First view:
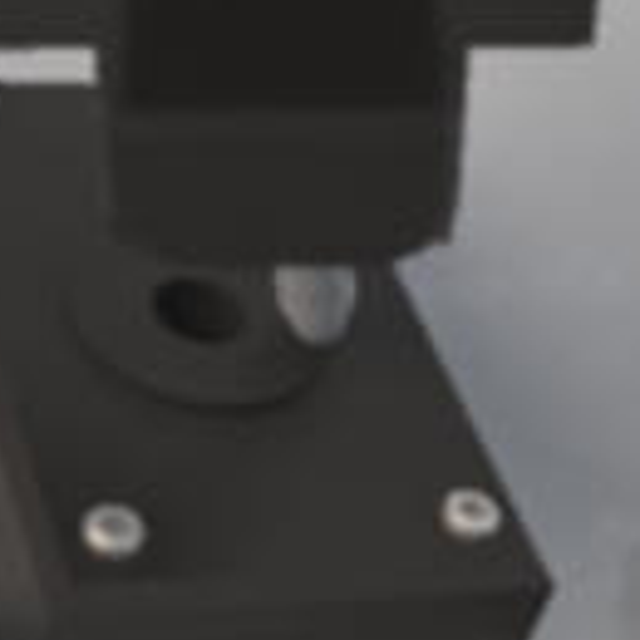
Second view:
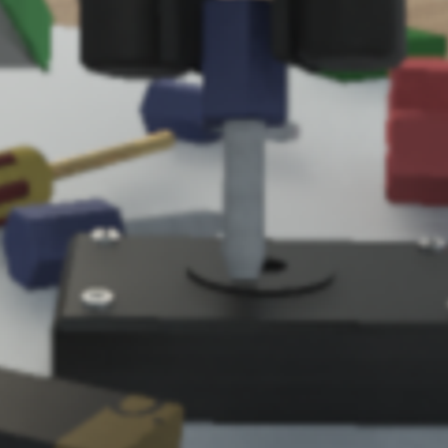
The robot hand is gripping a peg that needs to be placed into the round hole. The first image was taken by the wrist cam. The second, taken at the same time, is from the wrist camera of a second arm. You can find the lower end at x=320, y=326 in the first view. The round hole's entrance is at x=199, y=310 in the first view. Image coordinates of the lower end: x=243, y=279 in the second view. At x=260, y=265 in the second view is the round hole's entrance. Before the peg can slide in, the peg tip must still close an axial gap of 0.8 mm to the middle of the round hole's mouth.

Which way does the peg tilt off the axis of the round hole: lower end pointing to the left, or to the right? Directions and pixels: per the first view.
Right
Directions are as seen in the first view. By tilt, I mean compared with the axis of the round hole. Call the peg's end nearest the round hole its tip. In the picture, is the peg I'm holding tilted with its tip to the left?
No
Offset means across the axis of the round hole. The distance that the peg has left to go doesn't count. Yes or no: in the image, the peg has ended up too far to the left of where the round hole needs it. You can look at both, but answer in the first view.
No
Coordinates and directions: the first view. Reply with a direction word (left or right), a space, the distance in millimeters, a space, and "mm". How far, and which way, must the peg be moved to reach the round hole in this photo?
left 9.0 mm
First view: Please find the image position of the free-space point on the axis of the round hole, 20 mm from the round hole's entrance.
x=267, y=96
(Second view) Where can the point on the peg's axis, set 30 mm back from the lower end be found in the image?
x=244, y=53
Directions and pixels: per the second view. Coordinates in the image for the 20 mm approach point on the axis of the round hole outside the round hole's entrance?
x=267, y=121
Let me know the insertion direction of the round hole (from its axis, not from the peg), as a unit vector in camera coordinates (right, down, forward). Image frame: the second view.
[-0.05, 0.98, 0.18]
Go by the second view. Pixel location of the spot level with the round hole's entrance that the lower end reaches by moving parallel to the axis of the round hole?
x=243, y=285
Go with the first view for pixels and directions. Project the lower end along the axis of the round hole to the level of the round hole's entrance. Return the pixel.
x=317, y=333
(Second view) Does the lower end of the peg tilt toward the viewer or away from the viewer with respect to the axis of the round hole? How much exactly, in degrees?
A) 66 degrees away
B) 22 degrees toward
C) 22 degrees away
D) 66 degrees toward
B
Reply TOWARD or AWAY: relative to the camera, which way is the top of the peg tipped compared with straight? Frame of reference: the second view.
AWAY
